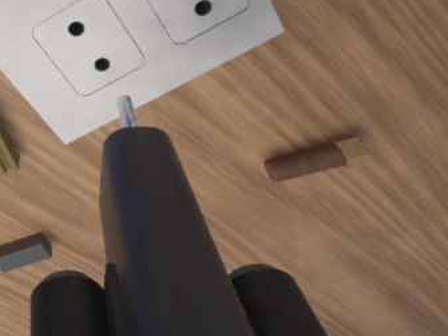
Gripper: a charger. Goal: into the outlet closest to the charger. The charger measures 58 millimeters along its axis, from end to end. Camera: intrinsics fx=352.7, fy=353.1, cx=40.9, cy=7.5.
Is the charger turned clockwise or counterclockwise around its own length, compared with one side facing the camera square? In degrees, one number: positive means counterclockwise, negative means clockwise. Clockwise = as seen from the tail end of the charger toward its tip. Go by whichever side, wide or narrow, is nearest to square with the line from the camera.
-15

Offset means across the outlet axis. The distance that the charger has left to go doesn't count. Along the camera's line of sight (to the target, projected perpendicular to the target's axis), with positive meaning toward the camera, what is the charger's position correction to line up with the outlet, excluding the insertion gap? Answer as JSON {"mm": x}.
{"mm": 4.9}

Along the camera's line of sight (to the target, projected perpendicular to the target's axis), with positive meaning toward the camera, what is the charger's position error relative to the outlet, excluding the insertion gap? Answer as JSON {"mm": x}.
{"mm": -4.9}

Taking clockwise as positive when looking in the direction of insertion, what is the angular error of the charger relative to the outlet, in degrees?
33°

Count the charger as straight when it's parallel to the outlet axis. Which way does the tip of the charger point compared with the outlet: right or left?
Right

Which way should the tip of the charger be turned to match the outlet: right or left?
Left
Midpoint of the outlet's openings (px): (89, 47)
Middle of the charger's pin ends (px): (121, 126)
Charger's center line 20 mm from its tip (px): (136, 187)
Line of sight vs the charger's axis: 43°
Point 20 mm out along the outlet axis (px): (97, 77)
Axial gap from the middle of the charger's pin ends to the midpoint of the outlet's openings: 38.8 mm
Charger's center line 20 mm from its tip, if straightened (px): (138, 187)
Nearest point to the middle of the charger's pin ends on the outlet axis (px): (107, 116)
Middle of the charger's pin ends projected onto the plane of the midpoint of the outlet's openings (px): (99, 55)
